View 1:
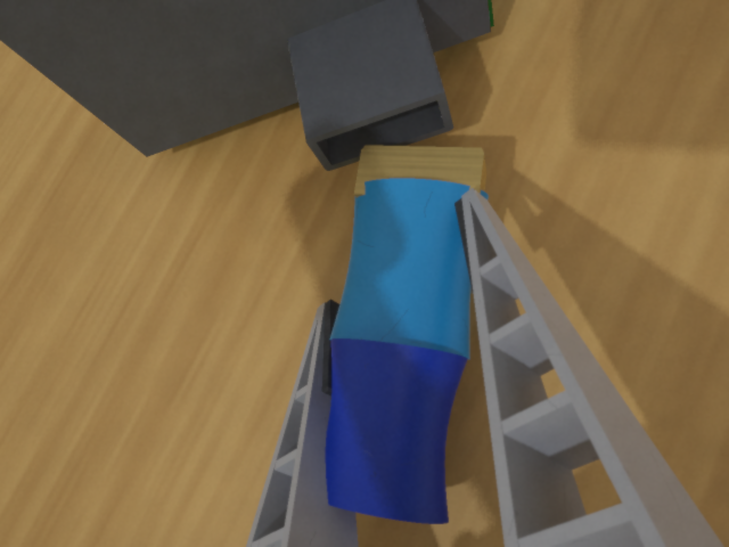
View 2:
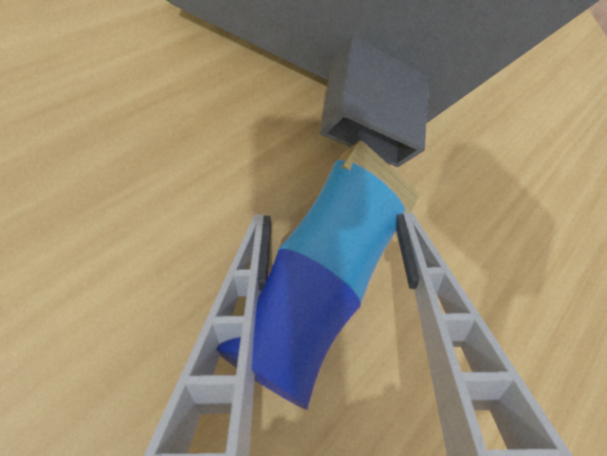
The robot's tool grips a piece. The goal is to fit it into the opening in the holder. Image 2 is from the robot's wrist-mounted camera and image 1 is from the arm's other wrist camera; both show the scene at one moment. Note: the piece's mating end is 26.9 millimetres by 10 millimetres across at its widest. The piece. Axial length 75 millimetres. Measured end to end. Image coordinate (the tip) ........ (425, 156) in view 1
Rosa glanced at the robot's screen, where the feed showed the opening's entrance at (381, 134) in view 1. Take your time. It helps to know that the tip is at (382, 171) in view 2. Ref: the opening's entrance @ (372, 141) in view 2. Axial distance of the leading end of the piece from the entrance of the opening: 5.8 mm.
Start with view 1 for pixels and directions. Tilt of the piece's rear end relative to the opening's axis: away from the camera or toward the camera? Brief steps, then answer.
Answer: If it were straight, the piece would be seen about 59° from end-on
It's seen about 65° from end-on
Its rear end leans 65 - 59 = 6° away from the camera, so its tip points toward the camera
So: Away
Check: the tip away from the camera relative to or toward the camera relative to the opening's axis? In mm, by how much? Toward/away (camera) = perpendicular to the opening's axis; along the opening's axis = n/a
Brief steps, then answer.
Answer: View 1: tip at (425, 156), opening at (381, 134)
View 2: tip at (382, 171), opening at (372, 141)
Let g be the gap along the axis, d the offset away from view 1's camera, and s the offset to the right in view 1
s ≈ 8.2 mm
In view 1 it looks 7.0 mm out along the axis: 0.83 g + 0.56 d - 0.02 s = 7.0
In view 2 it looks 4.3 mm across the axis (right is positive): -0.58 d + 0.81 s = 4.3
Solving: g = 5.9 mm, d = 4.0 mm
So: Away, 4.0 mm
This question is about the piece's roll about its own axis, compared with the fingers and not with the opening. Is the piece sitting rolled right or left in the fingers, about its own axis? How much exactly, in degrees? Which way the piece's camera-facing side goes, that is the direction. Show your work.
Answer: Across its tip, its midline runs from (370, 154) to (483, 157)
Square in the fingers, that would run from (384, 166) to (472, 143)
So it's rolled about 30° right
So: Right, 30°
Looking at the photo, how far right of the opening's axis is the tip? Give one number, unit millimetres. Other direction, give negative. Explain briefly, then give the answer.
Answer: Tip at (425, 156), opening at (381, 134)
Gap along the axis ≈ 5.8 mm
Pushed straight in, it lands at (419, 134)
Its miss has a component of 36.8 px right
Scale that way ≈ 4.48 px/mm
Offset = 36.8 / 4.48 = 8.2 mm
So: 8.2
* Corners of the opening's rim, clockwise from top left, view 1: (315, 142), (437, 100), (444, 127), (331, 165)
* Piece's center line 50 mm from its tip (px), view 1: (393, 379)
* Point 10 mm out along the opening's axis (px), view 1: (390, 172)
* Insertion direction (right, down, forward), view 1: [-0.19, -0.91, 0.36]
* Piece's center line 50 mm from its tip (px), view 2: (308, 298)
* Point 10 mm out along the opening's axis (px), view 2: (369, 169)
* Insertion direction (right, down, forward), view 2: [0.15, -0.92, 0.36]
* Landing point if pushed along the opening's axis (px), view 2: (383, 156)
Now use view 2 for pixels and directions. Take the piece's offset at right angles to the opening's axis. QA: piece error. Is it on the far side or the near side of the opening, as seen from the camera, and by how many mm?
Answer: Far side, 8.2 mm
